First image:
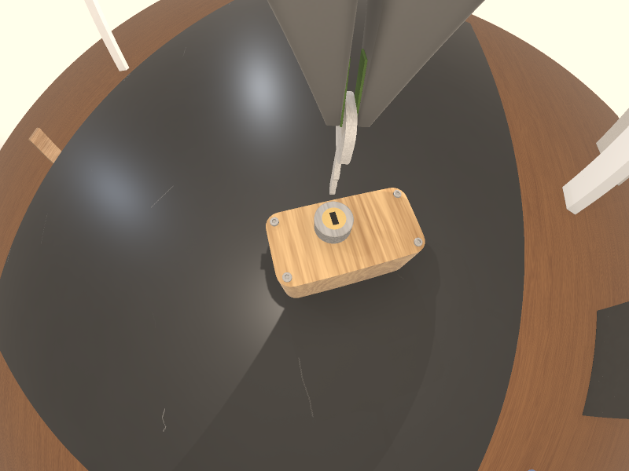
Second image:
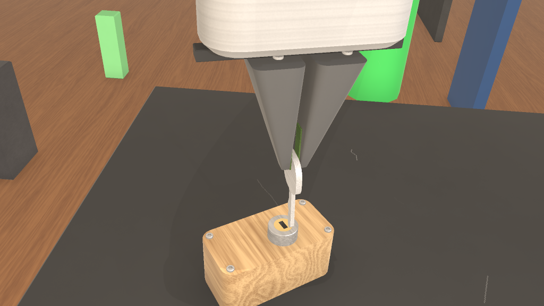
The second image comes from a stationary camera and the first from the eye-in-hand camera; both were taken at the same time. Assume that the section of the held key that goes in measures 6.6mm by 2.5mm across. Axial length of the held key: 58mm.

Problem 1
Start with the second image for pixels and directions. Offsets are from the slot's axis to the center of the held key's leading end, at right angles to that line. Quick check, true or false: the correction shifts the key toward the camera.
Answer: False
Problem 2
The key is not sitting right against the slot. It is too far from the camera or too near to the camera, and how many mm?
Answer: Too near to the camera, by 9.3 mm.
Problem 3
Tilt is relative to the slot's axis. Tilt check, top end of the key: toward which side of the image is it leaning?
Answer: Left
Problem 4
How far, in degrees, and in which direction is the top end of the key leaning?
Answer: 2° to the left
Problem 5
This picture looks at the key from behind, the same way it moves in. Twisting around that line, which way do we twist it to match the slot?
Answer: Counterclockwise.
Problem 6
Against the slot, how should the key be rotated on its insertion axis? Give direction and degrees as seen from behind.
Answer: Anticlockwise 15°
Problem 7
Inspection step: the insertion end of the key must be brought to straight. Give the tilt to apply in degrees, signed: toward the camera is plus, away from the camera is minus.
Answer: 2°
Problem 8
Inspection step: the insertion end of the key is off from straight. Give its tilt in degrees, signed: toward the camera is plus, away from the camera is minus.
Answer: -2°
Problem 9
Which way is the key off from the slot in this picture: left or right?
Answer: right
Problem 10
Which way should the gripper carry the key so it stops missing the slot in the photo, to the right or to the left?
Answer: It should carry it to the left.
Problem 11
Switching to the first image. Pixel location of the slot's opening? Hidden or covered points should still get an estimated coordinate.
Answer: x=334, y=218
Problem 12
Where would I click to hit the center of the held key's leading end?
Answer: x=331, y=192
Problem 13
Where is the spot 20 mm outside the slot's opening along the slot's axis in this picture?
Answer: x=337, y=198
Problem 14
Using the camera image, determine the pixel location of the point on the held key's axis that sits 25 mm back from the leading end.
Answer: x=338, y=161
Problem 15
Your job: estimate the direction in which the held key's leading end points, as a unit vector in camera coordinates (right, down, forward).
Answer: [-0.05, 0.39, 0.92]
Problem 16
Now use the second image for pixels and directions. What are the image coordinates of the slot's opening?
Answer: x=283, y=224
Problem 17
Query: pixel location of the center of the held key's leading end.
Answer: x=290, y=226
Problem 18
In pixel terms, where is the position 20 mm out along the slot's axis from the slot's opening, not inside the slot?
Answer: x=284, y=202
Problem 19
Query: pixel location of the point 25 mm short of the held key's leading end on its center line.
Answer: x=291, y=197
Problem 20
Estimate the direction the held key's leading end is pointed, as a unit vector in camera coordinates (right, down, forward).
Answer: [0.00, 0.81, 0.59]
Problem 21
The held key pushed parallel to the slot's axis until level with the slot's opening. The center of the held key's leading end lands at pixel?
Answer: x=289, y=235
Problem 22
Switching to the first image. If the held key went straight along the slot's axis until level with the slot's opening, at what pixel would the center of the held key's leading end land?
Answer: x=330, y=200
